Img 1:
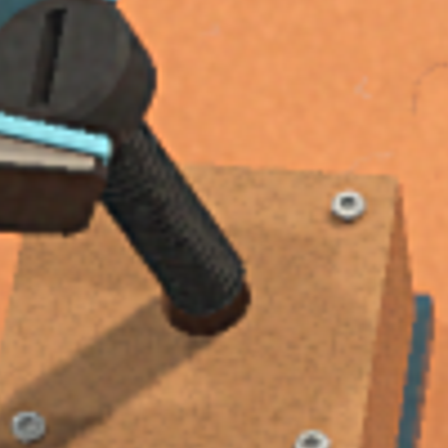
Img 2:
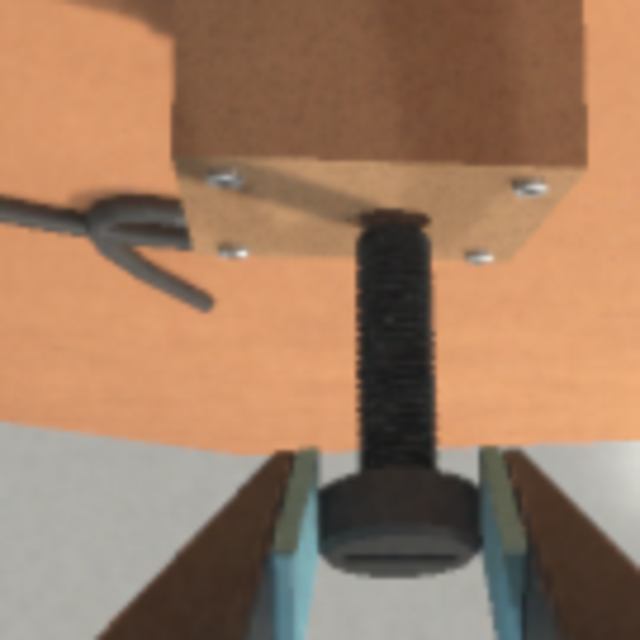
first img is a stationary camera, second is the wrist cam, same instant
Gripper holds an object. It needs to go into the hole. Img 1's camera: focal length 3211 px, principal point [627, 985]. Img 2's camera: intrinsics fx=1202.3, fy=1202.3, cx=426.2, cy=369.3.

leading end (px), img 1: [209, 283]
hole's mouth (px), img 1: [205, 298]
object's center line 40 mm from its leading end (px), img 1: [56, 70]
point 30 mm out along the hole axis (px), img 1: [169, 138]
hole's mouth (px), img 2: [389, 220]
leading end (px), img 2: [393, 240]
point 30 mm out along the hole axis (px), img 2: [390, 454]
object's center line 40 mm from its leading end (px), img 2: [400, 539]
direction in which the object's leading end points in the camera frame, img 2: [-0.03, -0.90, 0.43]
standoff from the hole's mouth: 2.3 mm
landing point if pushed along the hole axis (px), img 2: [393, 222]
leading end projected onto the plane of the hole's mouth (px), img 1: [212, 295]

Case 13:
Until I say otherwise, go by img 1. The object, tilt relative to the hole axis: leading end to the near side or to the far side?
near side

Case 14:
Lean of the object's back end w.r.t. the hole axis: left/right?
left

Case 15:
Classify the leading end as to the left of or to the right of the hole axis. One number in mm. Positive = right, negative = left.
0.9
